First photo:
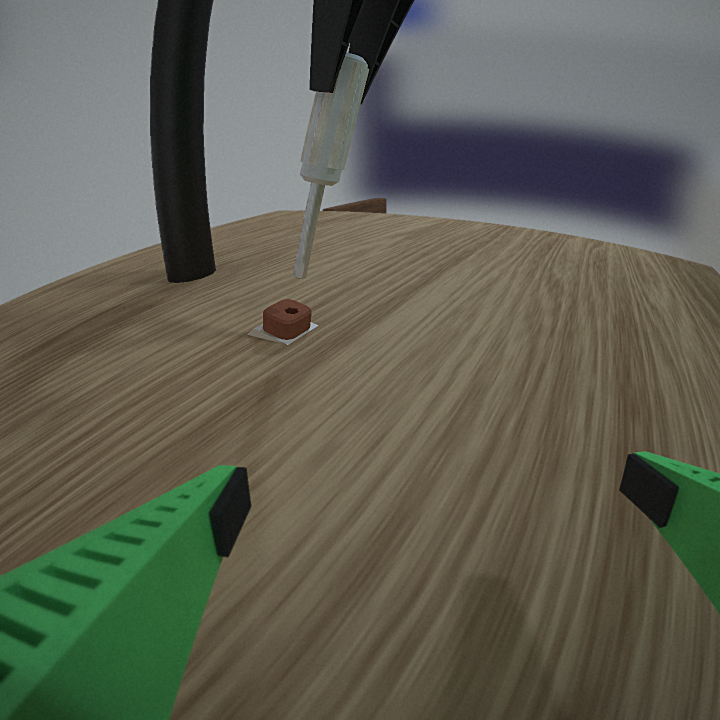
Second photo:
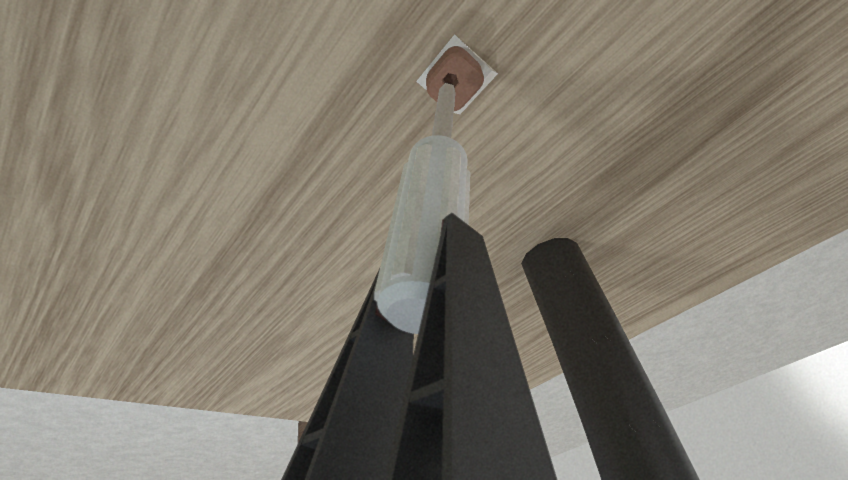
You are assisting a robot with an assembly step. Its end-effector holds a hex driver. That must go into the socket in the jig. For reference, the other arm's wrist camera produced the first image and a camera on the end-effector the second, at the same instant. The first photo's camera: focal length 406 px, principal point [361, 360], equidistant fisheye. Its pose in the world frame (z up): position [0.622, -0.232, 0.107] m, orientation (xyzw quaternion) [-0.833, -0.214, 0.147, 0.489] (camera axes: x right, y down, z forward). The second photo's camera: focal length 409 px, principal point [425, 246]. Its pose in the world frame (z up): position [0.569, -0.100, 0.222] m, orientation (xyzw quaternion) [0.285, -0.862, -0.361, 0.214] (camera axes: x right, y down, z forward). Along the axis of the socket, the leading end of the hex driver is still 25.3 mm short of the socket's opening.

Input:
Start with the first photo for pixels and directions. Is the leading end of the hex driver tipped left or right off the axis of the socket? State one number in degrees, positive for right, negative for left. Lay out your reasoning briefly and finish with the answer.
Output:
Leading end at [299, 277]
50 mm back along its center line: [315, 194]
If it were straight, that would be at [307, 195]
The difference has a component of 8.6 px right
At about 1.81 px/mm, that's 8.6 / 1.81 = 4.8 mm
Its rear end leans asin(4.8 / 50) = 6° that way, so its leading end points left
Final answer: -6
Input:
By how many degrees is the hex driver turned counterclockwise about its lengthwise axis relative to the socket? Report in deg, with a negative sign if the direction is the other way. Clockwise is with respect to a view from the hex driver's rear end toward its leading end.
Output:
-2
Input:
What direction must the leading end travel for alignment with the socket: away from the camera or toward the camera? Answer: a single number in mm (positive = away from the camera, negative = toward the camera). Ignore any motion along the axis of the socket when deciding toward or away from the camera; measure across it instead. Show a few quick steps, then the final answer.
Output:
The first photo: leading end at [299, 277], socket at [291, 310]
The second photo: leading end at [447, 90], socket at [450, 81]
Let g be the gap along the axis, d the offset away from the first photo's camera, and s the offset to the right in the first photo
s ≈ 3.2 mm
In the first photo it looks 20.2 mm out along the axis: 0.88 g + 0.48 d = 20.2
In the second photo it looks 3.8 mm out along the axis: 0.33 g + 0.92 d - 0.23 s = 3.8
Solving: g = 25.2 mm, d = -4.1 mm
Final answer: 4.1
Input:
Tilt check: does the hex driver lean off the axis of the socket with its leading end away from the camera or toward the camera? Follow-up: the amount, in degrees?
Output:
toward, 5°
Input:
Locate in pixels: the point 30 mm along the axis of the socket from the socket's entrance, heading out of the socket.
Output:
[295, 266]
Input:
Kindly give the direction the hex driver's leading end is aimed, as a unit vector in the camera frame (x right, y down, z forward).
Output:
[-0.23, 0.85, 0.47]
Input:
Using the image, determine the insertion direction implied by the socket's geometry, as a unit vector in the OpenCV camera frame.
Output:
[-0.15, 0.81, 0.56]
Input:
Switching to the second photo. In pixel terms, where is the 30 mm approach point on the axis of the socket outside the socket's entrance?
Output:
[453, 103]
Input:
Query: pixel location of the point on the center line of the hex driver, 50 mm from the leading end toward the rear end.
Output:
[440, 146]
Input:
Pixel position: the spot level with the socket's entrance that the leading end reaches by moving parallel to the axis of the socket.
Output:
[445, 72]
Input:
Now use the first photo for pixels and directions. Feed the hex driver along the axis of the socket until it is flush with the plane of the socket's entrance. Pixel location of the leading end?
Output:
[296, 314]
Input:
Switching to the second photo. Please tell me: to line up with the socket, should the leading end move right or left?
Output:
right
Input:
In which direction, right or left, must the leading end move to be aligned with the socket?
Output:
right
